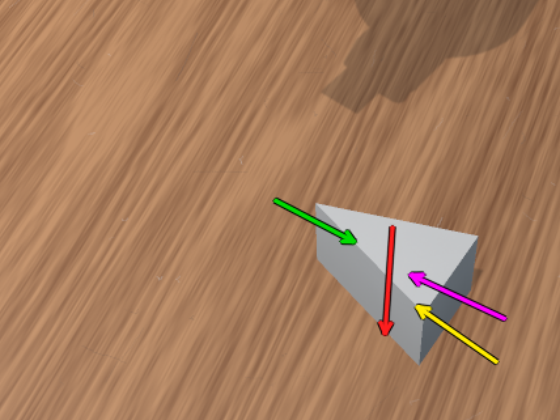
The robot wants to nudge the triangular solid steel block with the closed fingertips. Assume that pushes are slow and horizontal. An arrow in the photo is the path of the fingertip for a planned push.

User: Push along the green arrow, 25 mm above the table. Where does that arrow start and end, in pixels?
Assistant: From (275, 200) to (353, 241)

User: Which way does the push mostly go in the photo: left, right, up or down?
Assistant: right

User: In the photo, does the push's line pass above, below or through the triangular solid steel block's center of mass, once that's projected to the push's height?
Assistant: Through it

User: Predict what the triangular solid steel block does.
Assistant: It slides along with almost no turn.
